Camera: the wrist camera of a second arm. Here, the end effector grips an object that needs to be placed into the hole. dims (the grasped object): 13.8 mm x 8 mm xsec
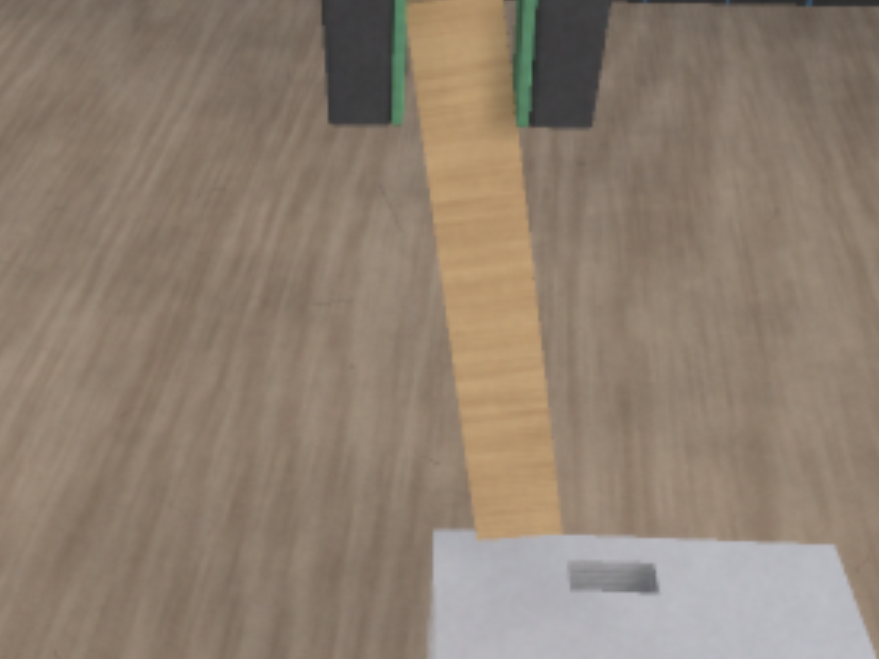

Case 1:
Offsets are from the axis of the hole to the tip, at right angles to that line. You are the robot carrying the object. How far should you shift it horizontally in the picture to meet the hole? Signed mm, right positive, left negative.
+15.9 mm
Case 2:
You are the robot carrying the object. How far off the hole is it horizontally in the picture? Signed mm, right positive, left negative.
-15.9 mm
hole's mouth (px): (612, 576)
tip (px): (518, 523)
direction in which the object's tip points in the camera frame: [0.20, 0.88, 0.44]
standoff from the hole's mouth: 10.5 mm
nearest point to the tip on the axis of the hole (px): (617, 524)
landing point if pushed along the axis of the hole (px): (515, 575)
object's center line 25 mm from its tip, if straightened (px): (527, 393)
